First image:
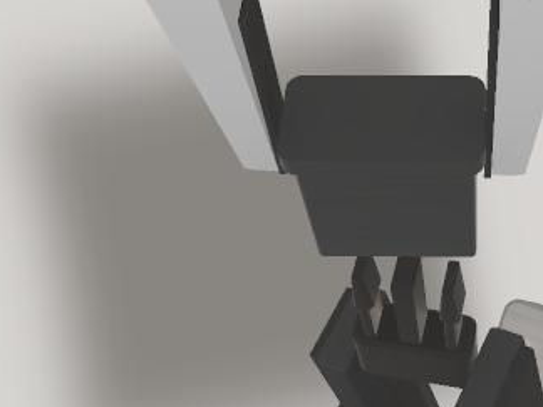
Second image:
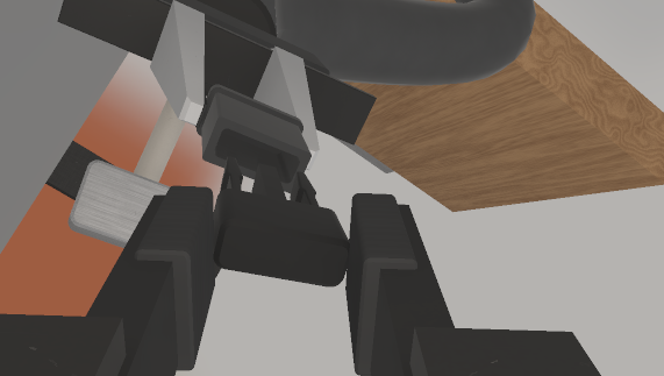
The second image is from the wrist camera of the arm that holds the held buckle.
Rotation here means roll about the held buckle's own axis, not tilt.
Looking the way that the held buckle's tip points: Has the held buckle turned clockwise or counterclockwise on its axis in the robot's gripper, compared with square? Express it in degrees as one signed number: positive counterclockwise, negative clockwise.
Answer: -13

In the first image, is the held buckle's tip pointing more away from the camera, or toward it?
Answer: Toward

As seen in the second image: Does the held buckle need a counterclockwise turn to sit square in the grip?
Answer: Yes
